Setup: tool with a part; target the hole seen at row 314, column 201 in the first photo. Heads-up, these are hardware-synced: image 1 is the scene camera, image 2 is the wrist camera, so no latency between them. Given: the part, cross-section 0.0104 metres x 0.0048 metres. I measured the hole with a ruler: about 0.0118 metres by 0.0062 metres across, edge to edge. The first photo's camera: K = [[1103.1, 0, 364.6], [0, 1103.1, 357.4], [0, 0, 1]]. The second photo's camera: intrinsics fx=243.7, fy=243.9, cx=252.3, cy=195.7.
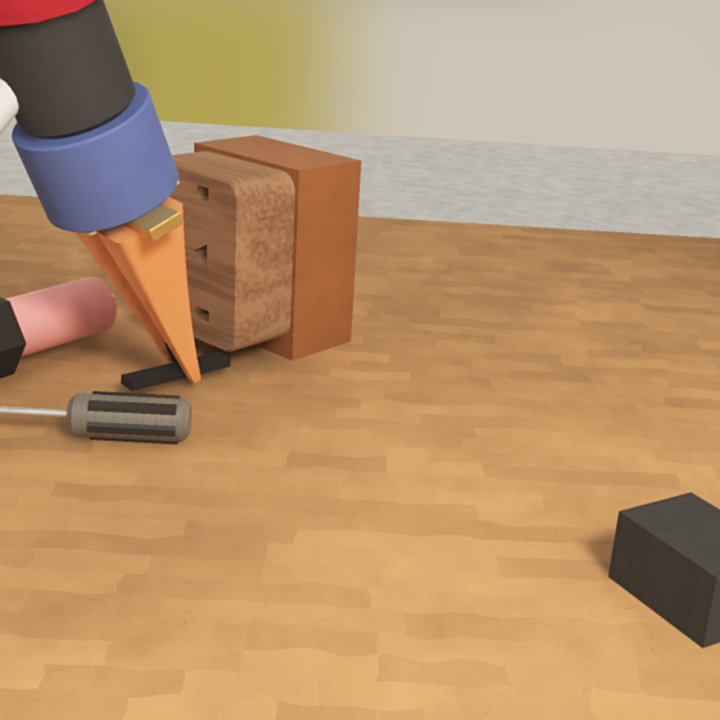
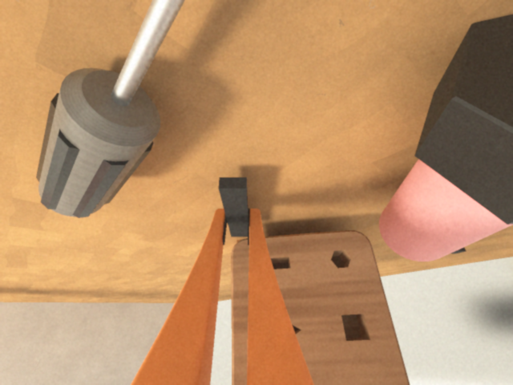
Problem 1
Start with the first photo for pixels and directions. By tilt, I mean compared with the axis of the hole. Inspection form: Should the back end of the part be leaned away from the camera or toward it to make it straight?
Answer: The back end should be leaned 5° toward the camera.

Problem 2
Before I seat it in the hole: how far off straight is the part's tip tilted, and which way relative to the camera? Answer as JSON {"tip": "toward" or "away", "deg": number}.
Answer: {"tip": "toward", "deg": 5}

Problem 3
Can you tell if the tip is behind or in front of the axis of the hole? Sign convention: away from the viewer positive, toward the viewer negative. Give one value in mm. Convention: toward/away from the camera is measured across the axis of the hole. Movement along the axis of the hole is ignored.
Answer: -10.7

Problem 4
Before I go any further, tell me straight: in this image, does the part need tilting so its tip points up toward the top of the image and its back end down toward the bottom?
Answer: Yes

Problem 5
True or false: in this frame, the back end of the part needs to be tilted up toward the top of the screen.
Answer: False

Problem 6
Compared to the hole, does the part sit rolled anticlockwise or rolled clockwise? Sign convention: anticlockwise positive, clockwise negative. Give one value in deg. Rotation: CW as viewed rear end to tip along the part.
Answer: -3
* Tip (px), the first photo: [224, 359]
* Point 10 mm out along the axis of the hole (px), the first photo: [187, 318]
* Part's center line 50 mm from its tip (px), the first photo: [141, 379]
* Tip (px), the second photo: [240, 232]
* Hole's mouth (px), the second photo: [279, 263]
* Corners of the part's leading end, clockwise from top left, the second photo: [231, 229], [248, 229], [248, 236], [231, 236]
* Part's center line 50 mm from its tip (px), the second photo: [234, 193]
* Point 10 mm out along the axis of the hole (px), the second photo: [279, 259]
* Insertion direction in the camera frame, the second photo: [0.11, 0.45, 0.89]
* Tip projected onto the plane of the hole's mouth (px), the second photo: [240, 233]
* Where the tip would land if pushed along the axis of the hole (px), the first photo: [227, 358]

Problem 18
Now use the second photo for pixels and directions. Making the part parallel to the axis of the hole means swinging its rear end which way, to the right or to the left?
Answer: Left
